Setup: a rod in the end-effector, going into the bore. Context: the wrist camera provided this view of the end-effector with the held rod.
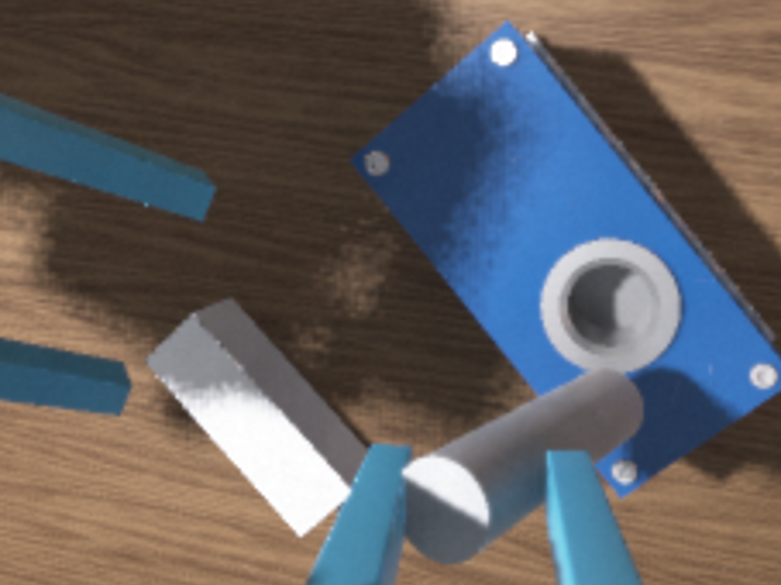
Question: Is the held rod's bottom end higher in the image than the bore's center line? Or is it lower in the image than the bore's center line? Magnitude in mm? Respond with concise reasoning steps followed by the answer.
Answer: Tip at (606, 406), bore at (609, 307)
Gap along the axis ≈ 22.7 mm
Pushed straight in, it lands at (609, 380)
Its miss has a component of 72.3 px down in the image
Scale that way ≈ 3.94 px/mm
Offset = 72.3 / 3.94 = 18.4 mm
Answer: Lower, 18.4 mm

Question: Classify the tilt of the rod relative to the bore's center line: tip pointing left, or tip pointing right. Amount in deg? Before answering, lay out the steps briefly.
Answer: Tip at (606, 406)
50 mm back along its center line: (505, 469)
If it were straight, that would be at (596, 490)
The difference has a component of 92.6 px left
At about 5.73 px/mm, that's 92.6 / 5.73 = 16.2 mm
Its back end leans asin(16.2 / 50) = 19° that way, so its tip points right
Answer: Right, 19°

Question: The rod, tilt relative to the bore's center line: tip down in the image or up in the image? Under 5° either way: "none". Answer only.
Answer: none

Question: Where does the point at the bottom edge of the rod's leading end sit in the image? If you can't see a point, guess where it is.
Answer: (604, 443)

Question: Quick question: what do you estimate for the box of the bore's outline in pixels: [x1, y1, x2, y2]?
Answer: [566, 265, 652, 348]

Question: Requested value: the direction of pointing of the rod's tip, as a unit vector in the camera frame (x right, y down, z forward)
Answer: [0.50, -0.11, 0.86]

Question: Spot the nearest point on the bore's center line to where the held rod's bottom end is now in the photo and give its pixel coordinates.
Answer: (606, 326)
